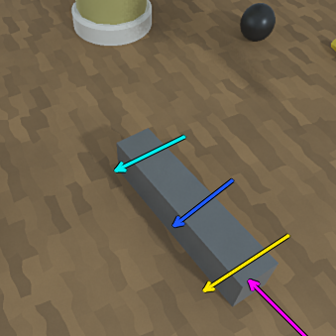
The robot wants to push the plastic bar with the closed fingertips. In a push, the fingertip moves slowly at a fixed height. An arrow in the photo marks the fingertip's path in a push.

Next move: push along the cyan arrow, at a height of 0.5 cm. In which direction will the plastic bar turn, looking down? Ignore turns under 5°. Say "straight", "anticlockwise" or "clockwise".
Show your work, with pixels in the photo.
The push goes from [184, 136] to [116, 170].
In the photo, it goes mostly left.
The center of mass is at [186, 209]. Projected to the push's height, it's at [185, 218].
The push's line passes above the center of mass.
Pushing left, above the center of mass, turns it counterclockwise.
Answer: anticlockwise
